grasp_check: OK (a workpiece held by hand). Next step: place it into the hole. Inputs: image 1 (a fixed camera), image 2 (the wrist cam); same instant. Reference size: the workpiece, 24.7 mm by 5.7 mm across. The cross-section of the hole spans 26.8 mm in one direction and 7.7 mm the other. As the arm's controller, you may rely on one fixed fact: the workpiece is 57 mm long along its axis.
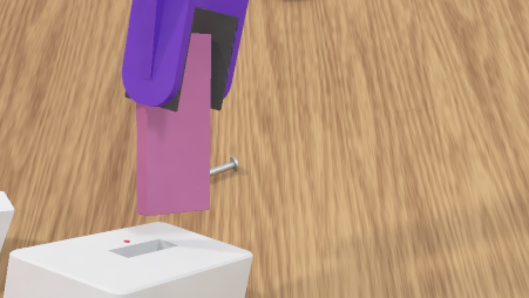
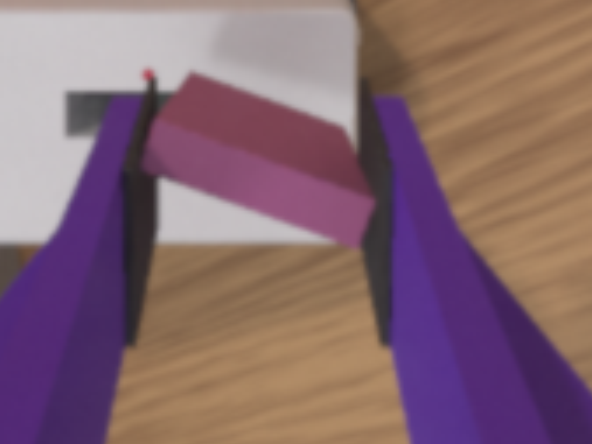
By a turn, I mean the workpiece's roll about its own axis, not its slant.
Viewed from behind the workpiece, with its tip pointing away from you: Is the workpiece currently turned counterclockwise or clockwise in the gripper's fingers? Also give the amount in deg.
Clockwise, 20°
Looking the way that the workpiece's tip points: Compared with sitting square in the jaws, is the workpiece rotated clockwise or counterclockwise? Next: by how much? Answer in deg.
Clockwise, 20°
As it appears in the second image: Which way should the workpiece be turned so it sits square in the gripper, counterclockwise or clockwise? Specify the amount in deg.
Counterclockwise, 20°
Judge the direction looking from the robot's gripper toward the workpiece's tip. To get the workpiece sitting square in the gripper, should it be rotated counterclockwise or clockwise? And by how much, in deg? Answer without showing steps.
Counterclockwise, 20°
